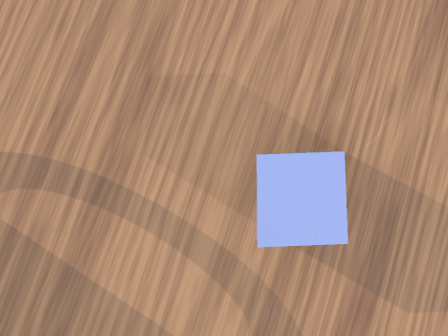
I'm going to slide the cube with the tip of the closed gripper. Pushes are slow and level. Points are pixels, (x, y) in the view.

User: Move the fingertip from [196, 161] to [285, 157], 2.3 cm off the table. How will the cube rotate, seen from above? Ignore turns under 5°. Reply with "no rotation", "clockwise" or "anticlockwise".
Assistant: clockwise
